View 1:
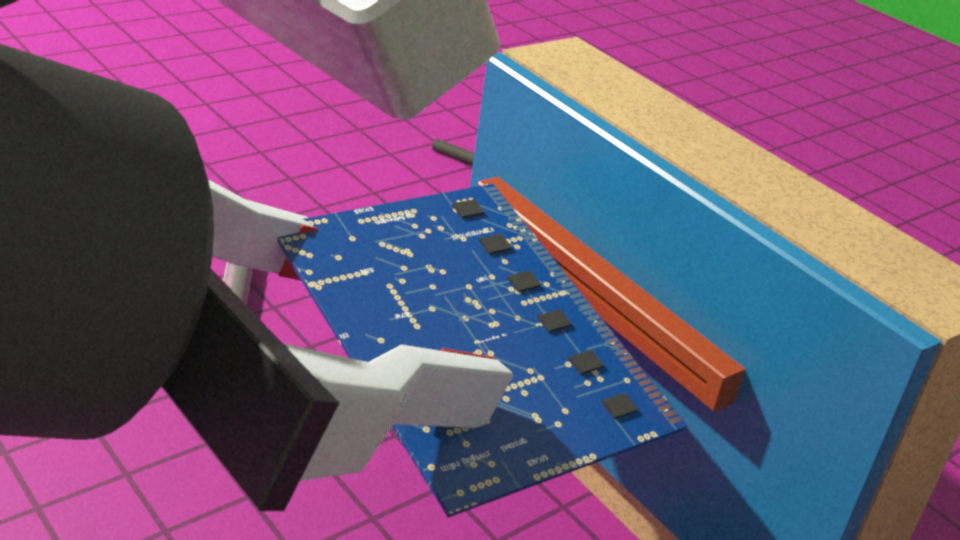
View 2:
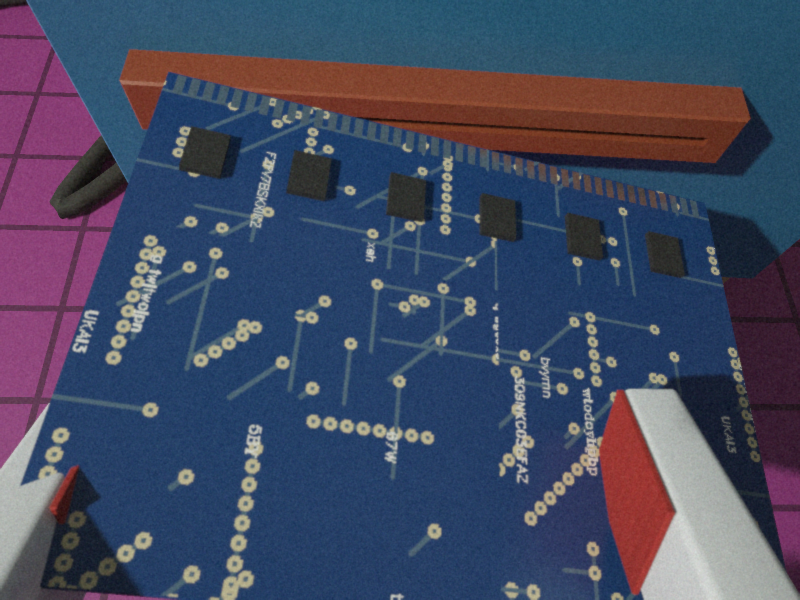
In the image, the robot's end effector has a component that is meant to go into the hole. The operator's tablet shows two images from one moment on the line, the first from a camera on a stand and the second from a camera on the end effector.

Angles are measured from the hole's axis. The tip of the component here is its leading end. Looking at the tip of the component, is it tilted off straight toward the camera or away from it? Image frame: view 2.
Away

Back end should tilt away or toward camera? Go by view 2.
away

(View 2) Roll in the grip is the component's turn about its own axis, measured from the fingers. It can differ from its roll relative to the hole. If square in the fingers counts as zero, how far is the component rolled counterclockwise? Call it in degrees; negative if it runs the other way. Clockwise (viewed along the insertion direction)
-14

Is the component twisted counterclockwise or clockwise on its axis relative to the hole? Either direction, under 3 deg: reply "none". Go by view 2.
Clockwise

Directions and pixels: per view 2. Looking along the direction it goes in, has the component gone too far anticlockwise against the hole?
No

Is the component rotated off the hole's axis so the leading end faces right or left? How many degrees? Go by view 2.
Right, 2 deg

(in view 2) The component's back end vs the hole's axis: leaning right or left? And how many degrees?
Left, 2 deg

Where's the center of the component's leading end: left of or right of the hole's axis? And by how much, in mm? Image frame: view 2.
Right, 3.6 mm
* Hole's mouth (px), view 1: (584, 286)
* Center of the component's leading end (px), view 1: (581, 296)
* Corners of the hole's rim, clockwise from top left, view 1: (488, 204), (701, 377), (699, 383), (487, 210)
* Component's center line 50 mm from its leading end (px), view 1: (414, 341)
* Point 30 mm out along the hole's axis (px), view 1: (491, 316)
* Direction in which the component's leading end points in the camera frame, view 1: [0.82, -0.19, 0.54]
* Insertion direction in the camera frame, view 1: [0.80, -0.24, 0.54]
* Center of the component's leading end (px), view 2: (459, 145)
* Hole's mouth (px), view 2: (436, 125)
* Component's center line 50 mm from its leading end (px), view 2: (451, 461)
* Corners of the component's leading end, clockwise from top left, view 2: (184, 74), (693, 199), (687, 204), (184, 82)
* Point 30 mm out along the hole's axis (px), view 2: (435, 290)
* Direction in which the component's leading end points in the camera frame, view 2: [0.07, -0.87, 0.48]
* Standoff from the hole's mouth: 4.0 mm
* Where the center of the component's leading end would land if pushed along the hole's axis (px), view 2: (458, 126)
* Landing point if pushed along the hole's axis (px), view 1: (593, 292)
